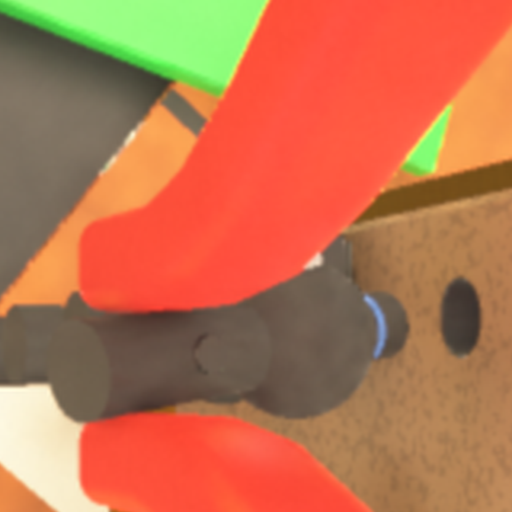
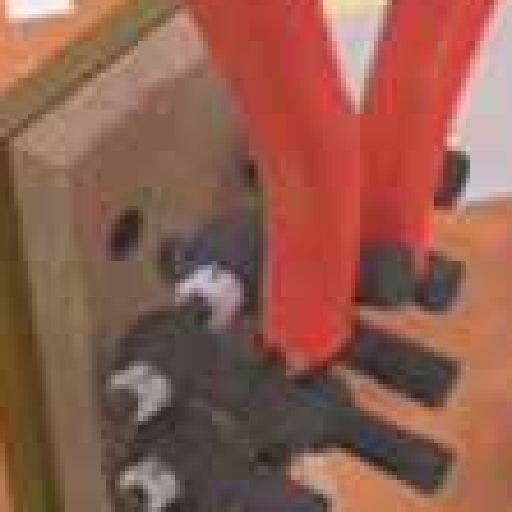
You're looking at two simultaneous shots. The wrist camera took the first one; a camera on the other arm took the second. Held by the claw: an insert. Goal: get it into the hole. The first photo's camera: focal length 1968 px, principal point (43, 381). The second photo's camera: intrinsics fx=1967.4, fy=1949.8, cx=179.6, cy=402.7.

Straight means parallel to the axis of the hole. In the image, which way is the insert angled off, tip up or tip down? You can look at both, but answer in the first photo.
Tip up
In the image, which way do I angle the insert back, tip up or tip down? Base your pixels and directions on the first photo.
Tip down
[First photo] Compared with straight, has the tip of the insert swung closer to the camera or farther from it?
farther
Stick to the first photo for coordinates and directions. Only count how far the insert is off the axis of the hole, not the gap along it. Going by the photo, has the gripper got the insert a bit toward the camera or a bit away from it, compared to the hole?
A bit away from the camera, 1.1 mm.
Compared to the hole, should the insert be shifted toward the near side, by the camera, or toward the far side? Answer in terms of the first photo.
Toward the near side, 1.1 mm.
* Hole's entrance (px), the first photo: (460, 317)
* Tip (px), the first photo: (385, 324)
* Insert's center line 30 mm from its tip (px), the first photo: (129, 363)
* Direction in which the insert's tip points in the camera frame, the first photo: [0.80, -0.12, 0.58]
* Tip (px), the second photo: (170, 258)
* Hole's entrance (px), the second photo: (125, 234)
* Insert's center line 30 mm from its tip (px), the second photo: (361, 274)
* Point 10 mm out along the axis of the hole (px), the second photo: (184, 261)
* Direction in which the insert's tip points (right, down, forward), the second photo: [-0.80, -0.11, 0.59]
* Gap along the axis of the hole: 7.1 mm
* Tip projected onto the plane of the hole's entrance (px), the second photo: (128, 238)
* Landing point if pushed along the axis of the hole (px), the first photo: (453, 323)
